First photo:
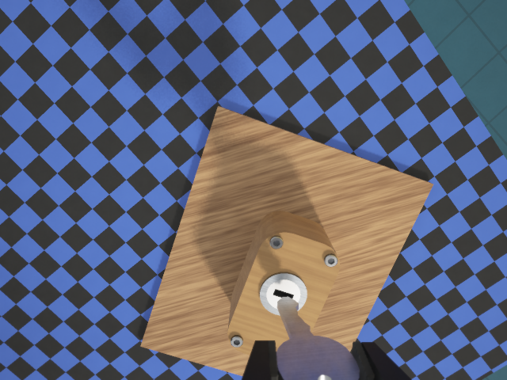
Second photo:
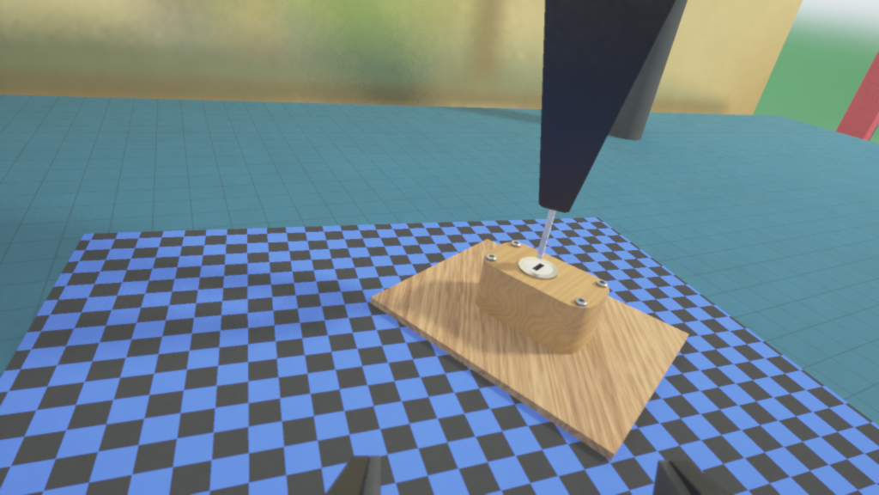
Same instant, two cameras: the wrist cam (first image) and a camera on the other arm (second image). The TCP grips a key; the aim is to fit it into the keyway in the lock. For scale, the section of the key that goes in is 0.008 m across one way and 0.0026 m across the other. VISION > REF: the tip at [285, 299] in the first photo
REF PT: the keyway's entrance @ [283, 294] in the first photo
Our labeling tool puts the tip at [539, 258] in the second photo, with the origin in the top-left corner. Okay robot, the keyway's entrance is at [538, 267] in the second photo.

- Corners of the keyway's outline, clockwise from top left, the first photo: [275, 288], [294, 294], [291, 300], [272, 294]
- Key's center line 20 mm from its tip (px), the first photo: [299, 331]
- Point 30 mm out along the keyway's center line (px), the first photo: [290, 344]
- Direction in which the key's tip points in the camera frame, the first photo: [-0.18, -0.26, 0.95]
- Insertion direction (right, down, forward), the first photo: [0.00, -0.26, 0.97]
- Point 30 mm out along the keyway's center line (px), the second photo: [553, 211]
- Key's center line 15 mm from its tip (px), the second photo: [547, 229]
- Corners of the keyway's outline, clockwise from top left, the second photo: [531, 268], [539, 263], [545, 265], [536, 271]
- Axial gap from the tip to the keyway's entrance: 4.7 mm
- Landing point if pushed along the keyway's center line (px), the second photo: [537, 266]
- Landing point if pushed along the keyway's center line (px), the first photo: [284, 293]
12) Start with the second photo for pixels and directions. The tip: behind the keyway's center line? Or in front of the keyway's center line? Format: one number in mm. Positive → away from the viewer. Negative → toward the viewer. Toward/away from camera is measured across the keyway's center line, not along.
0.3
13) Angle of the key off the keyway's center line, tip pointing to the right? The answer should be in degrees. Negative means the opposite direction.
-1
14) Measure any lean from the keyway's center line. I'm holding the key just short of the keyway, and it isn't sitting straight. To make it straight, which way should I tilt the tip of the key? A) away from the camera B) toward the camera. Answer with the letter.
A
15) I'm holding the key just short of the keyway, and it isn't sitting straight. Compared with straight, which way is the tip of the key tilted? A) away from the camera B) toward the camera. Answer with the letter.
B
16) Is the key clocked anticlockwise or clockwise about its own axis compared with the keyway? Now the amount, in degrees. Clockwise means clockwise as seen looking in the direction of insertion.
Anticlockwise, 18°
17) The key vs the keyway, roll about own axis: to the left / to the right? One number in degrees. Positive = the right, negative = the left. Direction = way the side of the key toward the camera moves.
18
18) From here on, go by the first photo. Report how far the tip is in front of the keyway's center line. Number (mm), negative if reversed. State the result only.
0.6
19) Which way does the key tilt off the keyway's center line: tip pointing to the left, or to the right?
Left
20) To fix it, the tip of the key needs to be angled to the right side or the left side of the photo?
It needs to be angled to the right side.
